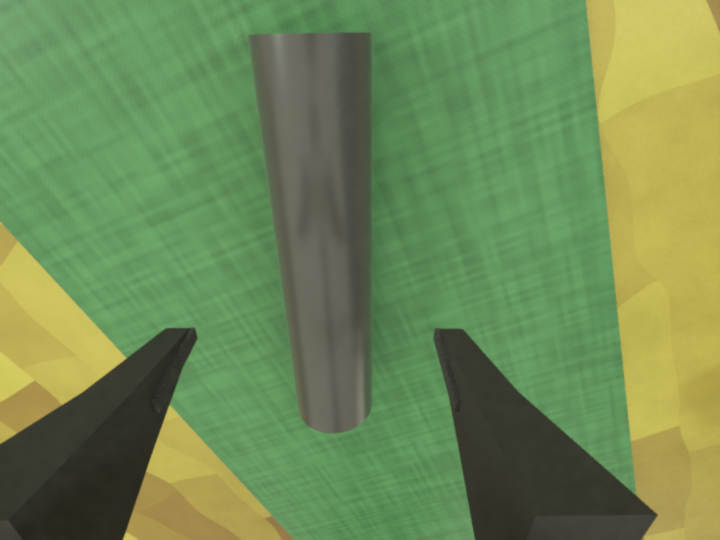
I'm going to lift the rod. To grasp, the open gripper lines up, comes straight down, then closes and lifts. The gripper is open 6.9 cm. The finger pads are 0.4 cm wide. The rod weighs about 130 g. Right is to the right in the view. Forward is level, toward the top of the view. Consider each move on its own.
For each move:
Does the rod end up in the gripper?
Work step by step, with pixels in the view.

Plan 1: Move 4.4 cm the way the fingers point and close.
Open fingertips: [234, 260] and [413, 261]
Their height above the table: 1.5 cm
Way in: clear.
The fingers overlap it by 2.1 cm from their tips.
Width at the pads: 3.4 cm
Once gripped, the pads press on it head-on.
Weight: about 130 g
Center of mass: [325, 262], 0.1 cm horizontally from the middle of where it's gripped
The pads can hold that.
Answer: Yes.

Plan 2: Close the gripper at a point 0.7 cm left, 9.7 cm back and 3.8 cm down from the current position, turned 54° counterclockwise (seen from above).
Open fingertips: [282, 474] and [361, 398]
Their height above the table: 2.1 cm
Way in: a finger hits the rod at [359, 413].
Answer: No.

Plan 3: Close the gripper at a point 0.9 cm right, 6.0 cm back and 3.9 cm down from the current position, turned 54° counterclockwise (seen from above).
Open fingertips: [307, 426] and [397, 334]
Their height above the table: 2.0 cm
Way in: clear.
The fingers overlap it by 1.5 cm from their tips.
They meet a corner or a slope.
That's too steep for friction to hold.
Answer: No.
